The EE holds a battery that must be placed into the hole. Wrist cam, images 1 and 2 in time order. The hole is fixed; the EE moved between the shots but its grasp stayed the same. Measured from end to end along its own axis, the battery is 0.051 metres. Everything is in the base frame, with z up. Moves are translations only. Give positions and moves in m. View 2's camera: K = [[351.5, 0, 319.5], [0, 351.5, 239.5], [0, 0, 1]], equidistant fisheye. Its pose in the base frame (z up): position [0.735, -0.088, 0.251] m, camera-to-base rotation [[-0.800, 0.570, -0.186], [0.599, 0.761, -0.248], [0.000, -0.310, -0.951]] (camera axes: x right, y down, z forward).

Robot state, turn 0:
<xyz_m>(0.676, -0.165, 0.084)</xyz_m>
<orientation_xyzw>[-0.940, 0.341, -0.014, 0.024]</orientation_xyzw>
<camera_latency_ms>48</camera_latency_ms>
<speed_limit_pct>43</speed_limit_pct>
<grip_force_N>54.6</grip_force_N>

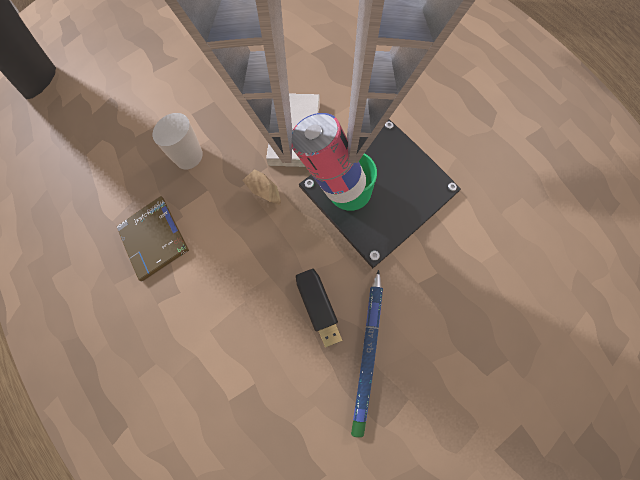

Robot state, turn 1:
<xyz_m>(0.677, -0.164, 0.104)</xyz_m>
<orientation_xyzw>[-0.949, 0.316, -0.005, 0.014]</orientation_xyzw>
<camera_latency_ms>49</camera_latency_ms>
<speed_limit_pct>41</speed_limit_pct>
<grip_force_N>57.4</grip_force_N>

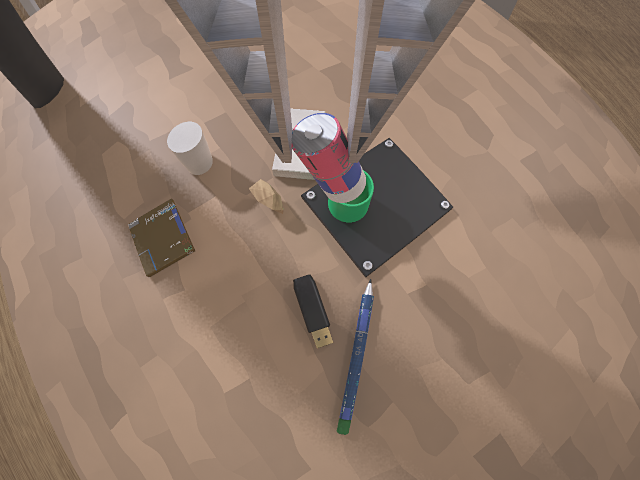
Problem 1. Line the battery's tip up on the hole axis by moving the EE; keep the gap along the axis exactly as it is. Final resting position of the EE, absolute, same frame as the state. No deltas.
(0.663, -0.171, 0.104)
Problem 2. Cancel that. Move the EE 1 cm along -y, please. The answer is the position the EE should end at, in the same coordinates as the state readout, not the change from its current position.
(0.677, -0.174, 0.104)
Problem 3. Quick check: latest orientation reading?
[-0.949, 0.316, -0.005, 0.014]
